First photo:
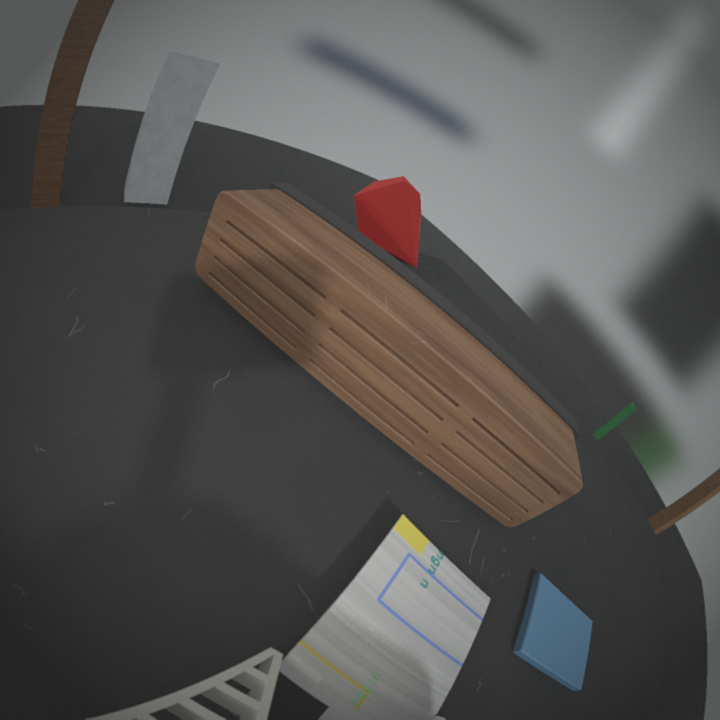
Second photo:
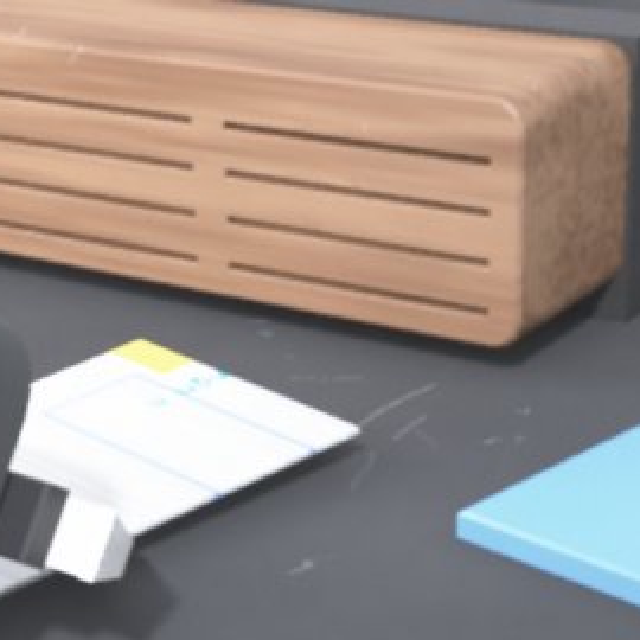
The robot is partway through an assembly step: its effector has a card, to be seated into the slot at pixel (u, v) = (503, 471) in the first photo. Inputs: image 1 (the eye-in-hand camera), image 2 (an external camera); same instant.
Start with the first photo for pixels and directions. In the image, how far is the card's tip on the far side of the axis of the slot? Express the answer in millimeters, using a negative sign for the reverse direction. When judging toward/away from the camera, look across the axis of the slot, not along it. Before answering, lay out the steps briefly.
The first photo: leading end at x=449, y=561, slot at x=503, y=471
The second photo: leading end at x=245, y=384, slot at x=352, y=193
Let g be the gap along the axis, d the offset away from the first photo's camera, and s the offset to the right in the first photo
s ≈ -15.0 mm
In the first photo it looks 36.0 mm out along the axis: 0.69 g + 0.72 d + 0.06 s = 36.0
In the second photo it looks 20.3 mm across the axis (down is positive): 0.99 d - 0.17 s = 20.3
Solving: g = 34.8 mm, d = 17.9 mm
So: 17.9
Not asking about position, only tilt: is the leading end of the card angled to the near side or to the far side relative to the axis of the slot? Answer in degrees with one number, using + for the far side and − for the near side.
7
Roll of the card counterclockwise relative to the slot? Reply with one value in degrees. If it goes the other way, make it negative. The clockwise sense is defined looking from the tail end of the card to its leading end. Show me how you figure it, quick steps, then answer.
Across its leading end, its midline runs from x=405, y=517 to x=487, y=596
Matched to the slot, that would run from x=403, y=518 to x=489, y=596
So it's rolled about 2° clockwise
So: -2
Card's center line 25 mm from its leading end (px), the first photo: x=421, y=612
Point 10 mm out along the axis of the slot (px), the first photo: x=502, y=489
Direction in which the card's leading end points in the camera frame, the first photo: [0.52, -0.31, 0.80]
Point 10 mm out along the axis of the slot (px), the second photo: x=320, y=210
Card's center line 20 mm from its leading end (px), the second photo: x=159, y=421
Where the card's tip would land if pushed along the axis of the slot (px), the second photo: x=356, y=318
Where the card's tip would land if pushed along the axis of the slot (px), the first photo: x=465, y=496
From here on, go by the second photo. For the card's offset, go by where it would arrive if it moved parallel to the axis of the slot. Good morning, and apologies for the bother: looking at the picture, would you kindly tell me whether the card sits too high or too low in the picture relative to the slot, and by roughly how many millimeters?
Too low, by 19.9 mm
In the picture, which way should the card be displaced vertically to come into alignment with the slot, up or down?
Up
